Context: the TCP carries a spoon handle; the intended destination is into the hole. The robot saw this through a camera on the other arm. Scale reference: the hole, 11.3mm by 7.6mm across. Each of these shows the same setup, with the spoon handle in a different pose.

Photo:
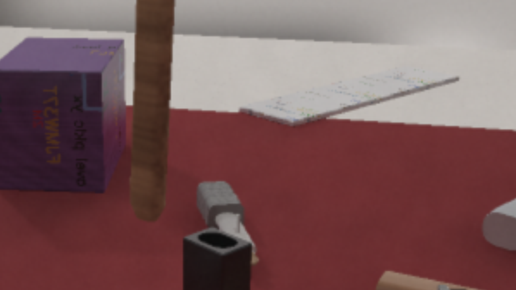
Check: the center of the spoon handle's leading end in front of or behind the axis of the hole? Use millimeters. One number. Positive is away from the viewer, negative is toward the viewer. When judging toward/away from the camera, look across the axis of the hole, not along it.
8

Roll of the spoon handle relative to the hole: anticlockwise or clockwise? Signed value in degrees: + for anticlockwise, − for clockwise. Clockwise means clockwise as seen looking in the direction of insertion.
9.9

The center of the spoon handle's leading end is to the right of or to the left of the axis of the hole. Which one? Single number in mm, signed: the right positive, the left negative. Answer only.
-18

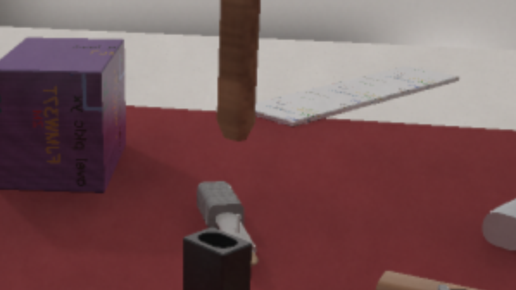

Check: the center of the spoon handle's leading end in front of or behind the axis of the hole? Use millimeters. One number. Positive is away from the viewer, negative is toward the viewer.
-3

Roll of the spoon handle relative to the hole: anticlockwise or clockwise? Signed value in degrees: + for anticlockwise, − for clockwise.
1.1

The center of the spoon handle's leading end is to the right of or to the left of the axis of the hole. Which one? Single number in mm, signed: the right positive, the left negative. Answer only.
3

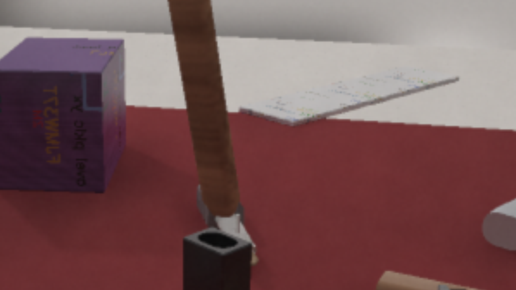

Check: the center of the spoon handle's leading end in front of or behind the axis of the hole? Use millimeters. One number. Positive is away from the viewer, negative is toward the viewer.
1

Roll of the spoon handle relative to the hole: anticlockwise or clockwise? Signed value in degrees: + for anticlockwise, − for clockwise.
15.5

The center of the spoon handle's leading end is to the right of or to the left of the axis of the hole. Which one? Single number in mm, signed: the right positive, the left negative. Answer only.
1

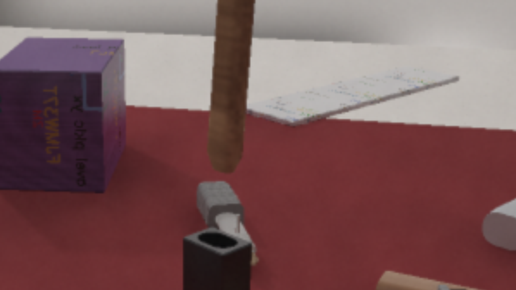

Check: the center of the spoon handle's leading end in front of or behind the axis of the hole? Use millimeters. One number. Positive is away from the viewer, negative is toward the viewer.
-5

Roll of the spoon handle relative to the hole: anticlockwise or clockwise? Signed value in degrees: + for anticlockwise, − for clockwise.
-11.2

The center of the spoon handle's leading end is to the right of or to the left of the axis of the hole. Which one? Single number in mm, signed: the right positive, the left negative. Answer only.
1

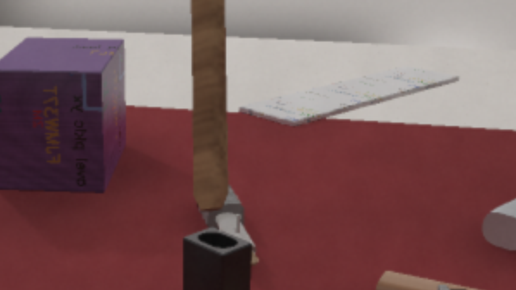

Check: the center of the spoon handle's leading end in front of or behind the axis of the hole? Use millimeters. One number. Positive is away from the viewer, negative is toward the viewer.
3

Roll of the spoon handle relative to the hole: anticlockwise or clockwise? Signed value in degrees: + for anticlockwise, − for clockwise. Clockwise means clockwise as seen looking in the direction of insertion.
-0.3

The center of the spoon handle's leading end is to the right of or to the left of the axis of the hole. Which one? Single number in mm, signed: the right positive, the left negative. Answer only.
-2

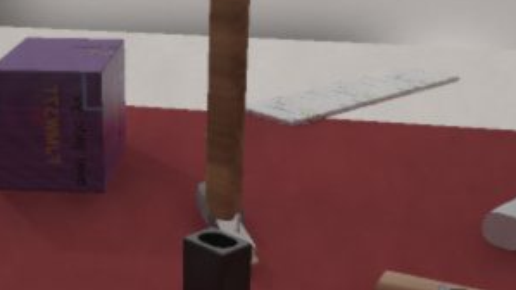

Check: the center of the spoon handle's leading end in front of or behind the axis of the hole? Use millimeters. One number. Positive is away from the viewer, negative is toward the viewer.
-1

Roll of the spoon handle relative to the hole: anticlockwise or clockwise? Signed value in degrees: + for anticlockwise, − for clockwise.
2.6

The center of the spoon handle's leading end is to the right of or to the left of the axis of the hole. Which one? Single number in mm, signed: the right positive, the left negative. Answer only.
1

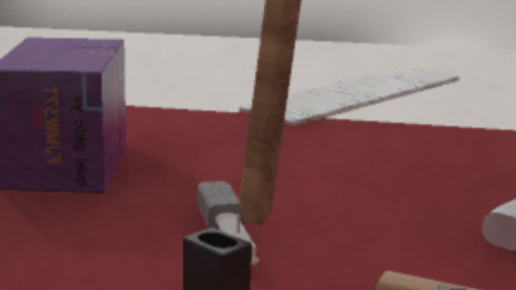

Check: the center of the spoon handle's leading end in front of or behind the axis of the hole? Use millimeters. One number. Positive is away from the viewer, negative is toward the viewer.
9

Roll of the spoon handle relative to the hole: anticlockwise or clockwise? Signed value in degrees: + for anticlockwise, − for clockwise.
-9.8

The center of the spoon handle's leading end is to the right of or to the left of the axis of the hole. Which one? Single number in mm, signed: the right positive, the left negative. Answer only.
9
